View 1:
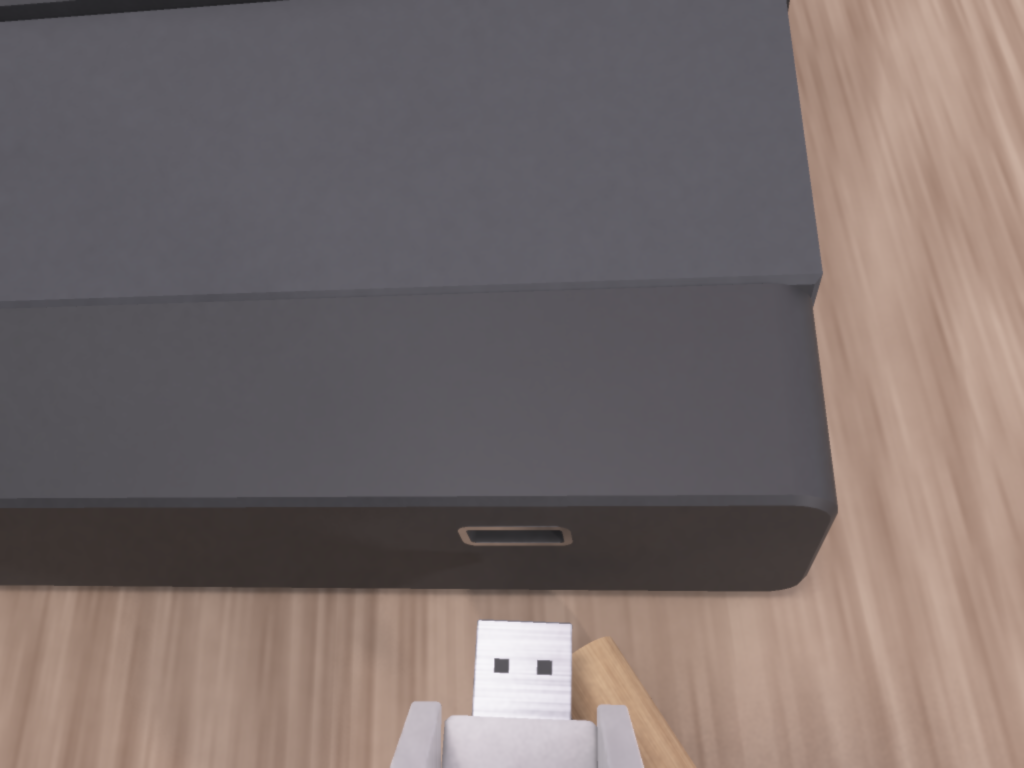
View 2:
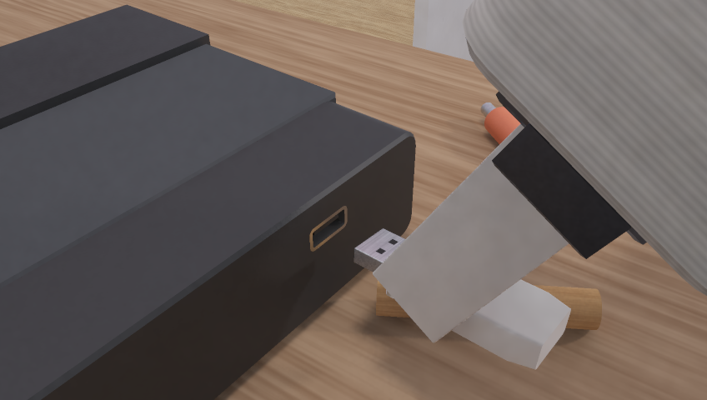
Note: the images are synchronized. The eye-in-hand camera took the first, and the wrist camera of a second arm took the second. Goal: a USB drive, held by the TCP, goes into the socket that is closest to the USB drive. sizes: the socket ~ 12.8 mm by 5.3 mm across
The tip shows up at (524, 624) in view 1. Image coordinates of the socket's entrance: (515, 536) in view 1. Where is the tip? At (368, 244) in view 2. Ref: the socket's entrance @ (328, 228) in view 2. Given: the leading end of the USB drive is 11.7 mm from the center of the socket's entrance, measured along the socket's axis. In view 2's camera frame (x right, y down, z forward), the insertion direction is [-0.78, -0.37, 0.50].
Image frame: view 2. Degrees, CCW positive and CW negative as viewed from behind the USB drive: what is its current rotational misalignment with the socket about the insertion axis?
-6°
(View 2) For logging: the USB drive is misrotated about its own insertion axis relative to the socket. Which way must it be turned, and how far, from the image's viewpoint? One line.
counterclockwise 6 degrees
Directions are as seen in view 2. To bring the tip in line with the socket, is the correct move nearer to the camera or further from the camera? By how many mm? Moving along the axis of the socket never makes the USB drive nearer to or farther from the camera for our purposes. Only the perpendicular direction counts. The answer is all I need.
Nearer, 1 mm
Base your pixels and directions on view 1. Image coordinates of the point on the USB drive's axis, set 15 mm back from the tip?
(520, 749)
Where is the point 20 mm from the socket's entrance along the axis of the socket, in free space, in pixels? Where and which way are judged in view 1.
(508, 690)
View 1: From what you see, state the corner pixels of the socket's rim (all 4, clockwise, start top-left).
(465, 529), (561, 529), (564, 542), (471, 542)
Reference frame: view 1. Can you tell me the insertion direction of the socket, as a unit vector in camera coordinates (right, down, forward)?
[0.04, -0.88, 0.47]
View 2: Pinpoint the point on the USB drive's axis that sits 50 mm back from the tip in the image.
(553, 338)
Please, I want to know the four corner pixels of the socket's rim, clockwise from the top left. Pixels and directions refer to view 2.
(312, 232), (344, 208), (344, 224), (313, 248)
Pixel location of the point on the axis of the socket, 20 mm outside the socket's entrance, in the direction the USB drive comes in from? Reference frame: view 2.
(390, 260)
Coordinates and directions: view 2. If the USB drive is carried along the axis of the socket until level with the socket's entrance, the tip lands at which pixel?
(332, 226)
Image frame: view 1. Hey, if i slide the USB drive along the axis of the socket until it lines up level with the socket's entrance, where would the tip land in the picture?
(528, 537)
